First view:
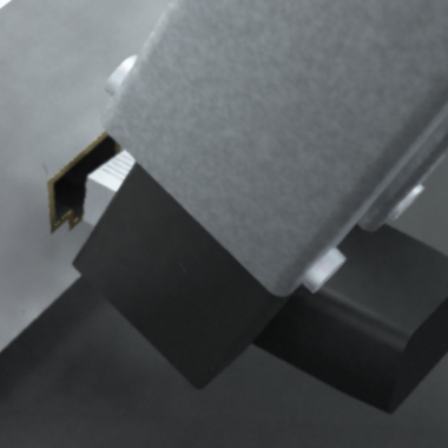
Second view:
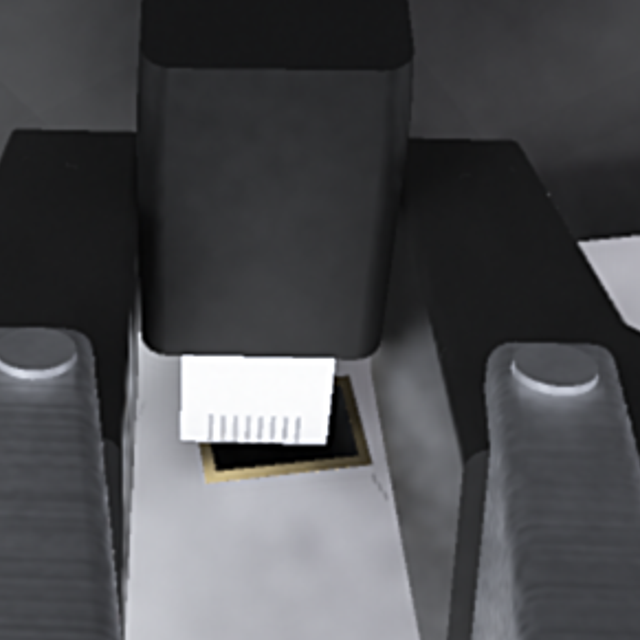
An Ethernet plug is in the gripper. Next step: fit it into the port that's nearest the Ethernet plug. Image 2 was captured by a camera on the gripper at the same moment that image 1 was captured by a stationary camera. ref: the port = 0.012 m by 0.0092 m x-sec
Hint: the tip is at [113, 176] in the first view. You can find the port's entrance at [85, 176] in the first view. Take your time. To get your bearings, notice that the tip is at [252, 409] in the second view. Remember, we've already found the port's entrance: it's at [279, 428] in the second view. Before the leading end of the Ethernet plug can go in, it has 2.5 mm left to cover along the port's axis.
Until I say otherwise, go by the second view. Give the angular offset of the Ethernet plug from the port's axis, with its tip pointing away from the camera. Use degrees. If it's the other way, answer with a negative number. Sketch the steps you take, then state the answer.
Tip at [252, 409]
30 mm back along its center line: [266, 163]
If it were straight, that would be at [272, 171]
The difference has a component of 7.1 px farther from the camera
At about 10.61 px/mm, that's 7.1 / 10.61 = 0.7 mm
Its back end leans asin(0.7 / 30) = 1° that way, so its tip points closer to the camera
So: -1
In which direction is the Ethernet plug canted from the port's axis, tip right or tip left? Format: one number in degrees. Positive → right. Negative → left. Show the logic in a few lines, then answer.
Tip at [252, 409]
30 mm back along its center line: [266, 163]
If it were straight, that would be at [272, 171]
The difference has a component of 7.1 px left
At about 14.2 px/mm, that's 7.1 / 14.2 = 0.5 mm
Its back end leans asin(0.5 / 30) = 1° that way, so its tip points right
So: 1
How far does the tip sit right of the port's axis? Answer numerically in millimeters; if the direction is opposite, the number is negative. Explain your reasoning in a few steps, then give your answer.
Tip at [252, 409], port at [279, 428]
Gap along the axis ≈ 2.5 mm
Pushed straight in, it lands at [251, 426]
Its miss has a component of 28.5 px left
Scale that way ≈ 12.06 px/mm
Offset = 28.5 / 12.06 = 2.4 mm
So: -2.4
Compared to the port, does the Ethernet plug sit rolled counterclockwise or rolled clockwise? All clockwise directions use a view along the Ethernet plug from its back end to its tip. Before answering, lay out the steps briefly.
Across its tip, its midline runs from [182, 407] to [323, 411]
Matched to the port, that would run from [182, 417] to [321, 401]
So it's rolled about 9° clockwise
So: clockwise
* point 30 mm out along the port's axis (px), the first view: [290, 280]
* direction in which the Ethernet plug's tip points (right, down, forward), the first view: [-0.85, -0.41, 0.34]
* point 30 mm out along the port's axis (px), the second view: [303, 195]
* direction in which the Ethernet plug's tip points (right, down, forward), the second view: [0.04, 0.73, 0.69]
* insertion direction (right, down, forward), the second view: [0.02, 0.71, 0.71]
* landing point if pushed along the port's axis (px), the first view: [97, 168]
